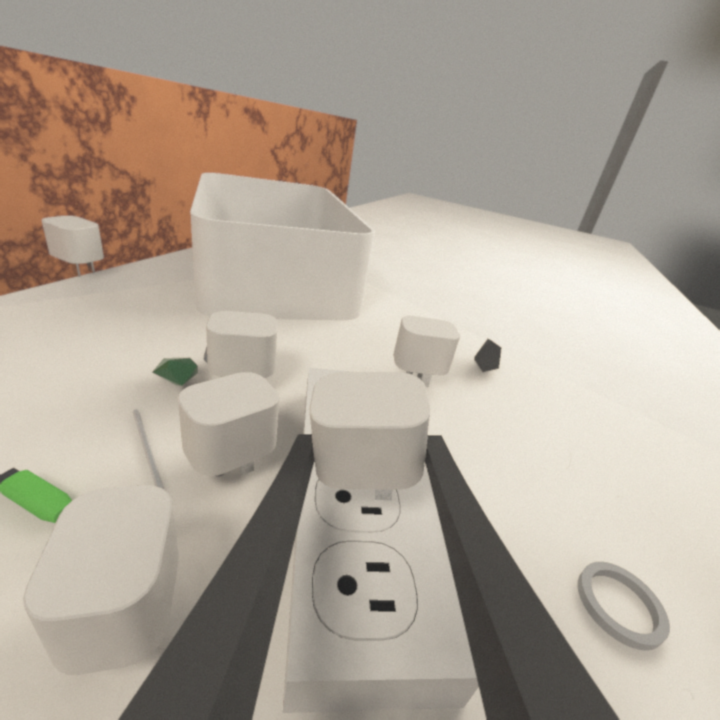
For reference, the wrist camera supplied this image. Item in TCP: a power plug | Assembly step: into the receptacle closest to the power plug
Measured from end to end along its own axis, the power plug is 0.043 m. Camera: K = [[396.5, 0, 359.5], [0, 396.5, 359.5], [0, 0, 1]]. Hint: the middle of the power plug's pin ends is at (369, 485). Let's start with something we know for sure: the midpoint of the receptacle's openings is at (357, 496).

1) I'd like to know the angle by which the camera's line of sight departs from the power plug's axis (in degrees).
39.6
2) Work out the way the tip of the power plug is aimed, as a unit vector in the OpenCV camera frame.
[0.01, 0.84, 0.54]
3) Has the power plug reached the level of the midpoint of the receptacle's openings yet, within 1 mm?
no
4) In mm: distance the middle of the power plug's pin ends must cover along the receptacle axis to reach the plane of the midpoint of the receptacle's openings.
10.9 mm
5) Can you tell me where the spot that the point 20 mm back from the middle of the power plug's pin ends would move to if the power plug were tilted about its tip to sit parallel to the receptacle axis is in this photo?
(378, 446)
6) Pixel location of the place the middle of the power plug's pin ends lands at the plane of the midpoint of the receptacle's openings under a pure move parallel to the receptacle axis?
(364, 504)
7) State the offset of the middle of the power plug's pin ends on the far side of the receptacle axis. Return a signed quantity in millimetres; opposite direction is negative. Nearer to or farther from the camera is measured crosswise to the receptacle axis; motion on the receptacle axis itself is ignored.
-2.5
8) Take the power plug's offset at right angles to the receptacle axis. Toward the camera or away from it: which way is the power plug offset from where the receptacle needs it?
Toward
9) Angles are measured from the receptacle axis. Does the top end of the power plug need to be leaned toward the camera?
No
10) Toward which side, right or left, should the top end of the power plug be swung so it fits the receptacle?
right
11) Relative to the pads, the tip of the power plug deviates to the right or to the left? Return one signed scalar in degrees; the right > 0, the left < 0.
0.0
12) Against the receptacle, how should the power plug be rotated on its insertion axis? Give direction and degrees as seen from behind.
Anticlockwise 5.3°
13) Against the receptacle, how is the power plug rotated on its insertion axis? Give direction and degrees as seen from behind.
Clockwise 5.3°
